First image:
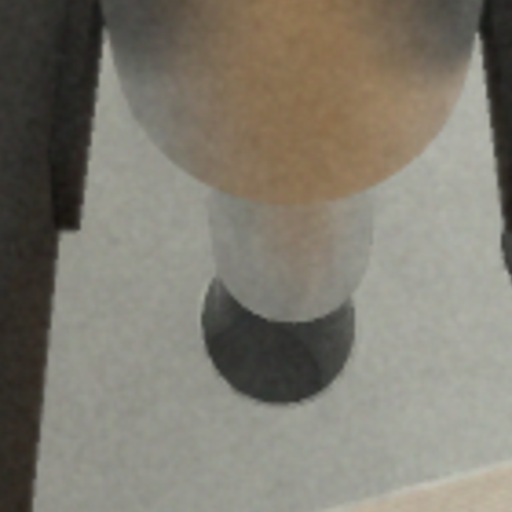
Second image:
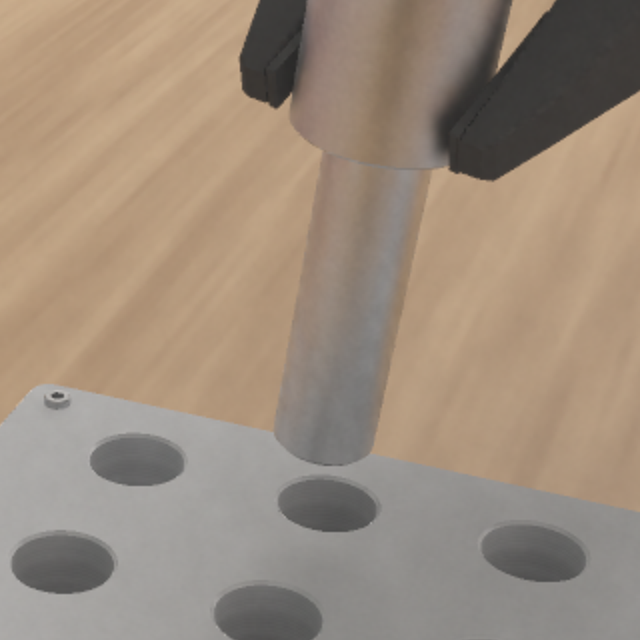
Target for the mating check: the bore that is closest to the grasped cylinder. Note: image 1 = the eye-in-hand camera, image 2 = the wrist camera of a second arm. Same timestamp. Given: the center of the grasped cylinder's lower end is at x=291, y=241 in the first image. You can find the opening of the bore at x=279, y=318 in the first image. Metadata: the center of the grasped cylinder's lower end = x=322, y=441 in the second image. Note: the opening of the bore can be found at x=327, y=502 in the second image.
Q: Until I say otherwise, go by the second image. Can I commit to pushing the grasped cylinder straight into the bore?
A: No. Tilt the grasped cylinder's top 5° to the left and 2° away from the viewer, pivoting on its bottom. Shift the grasped cylinder 1.5 mm to the right and 2.8 mm away from the viewer. Then guide it straight in.
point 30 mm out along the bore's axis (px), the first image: x=313, y=209
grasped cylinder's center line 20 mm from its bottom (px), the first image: x=291, y=159
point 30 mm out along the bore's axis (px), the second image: x=347, y=305
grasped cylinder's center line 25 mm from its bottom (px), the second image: x=354, y=275
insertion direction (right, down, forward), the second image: [0.00, 0.88, 0.47]
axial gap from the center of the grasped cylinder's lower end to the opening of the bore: 11.3 mm
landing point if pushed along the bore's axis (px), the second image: x=315, y=512
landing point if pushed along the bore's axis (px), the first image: x=280, y=279
